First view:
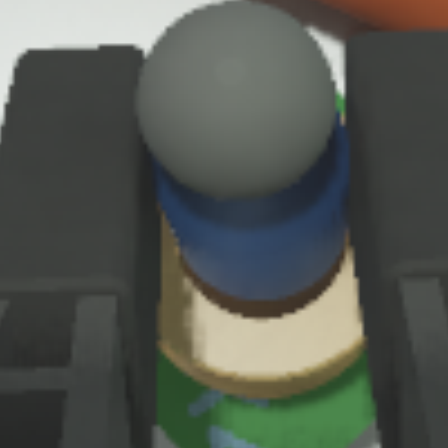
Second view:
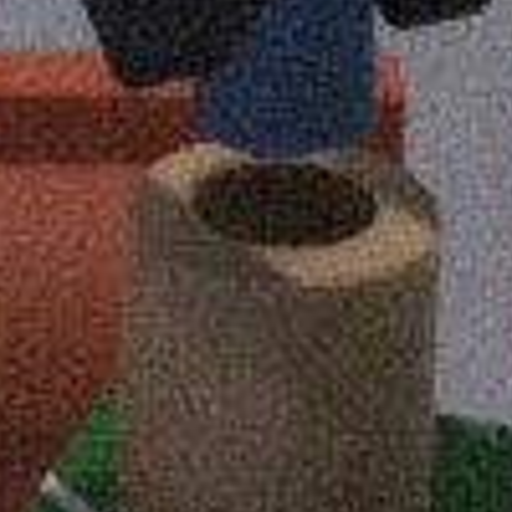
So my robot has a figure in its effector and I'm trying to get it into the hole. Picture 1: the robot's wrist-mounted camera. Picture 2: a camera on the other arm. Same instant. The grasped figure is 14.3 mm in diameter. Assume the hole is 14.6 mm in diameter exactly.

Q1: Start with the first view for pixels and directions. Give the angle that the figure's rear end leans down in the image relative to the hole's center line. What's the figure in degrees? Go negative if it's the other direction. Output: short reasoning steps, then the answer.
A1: Leading end at (261, 214)
30 mm back along its center line: (240, 115)
If it were straight, that would be at (259, 142)
The difference has a component of 27.5 px up in the image
At about 14.92 px/mm, that's 27.5 / 14.92 = 1.8 mm
Its rear end leans asin(1.8 / 30) = 3° that way, so its leading end points down in the image
Final answer: -3

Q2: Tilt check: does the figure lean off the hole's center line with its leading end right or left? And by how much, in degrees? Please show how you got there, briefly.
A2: Leading end at (261, 214)
30 mm back along its center line: (240, 115)
If it were straight, that would be at (259, 142)
The difference has a component of 19.6 px left
At about 15.25 px/mm, that's 19.6 / 15.25 = 1.3 mm
Its rear end leans asin(1.3 / 30) = 2° that way, so its leading end points right
Final answer: right, 2°

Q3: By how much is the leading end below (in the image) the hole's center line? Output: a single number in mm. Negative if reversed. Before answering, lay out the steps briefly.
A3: Leading end at (261, 214), hole at (261, 233)
Gap along the axis ≈ 6.6 mm
Pushed straight in, it lands at (261, 226)
Its miss has a component of 6.4 px up in the image
Scale that way ≈ 11.77 px/mm
Offset = 6.4 / 11.77 = 0.5 mm
Final answer: -0.5

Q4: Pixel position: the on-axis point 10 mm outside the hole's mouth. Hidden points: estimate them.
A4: (261, 214)

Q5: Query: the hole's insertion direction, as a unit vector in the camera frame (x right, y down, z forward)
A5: [-0.01, 0.29, 0.96]

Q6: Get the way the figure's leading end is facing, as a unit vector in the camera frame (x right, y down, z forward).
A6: [0.03, 0.35, 0.94]

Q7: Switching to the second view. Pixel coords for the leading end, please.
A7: (285, 121)

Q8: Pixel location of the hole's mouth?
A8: (285, 204)

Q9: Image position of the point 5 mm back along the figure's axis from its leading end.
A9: (283, 58)

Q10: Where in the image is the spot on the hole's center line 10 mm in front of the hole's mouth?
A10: (290, 81)

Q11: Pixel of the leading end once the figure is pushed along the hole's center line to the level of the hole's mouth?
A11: (281, 201)
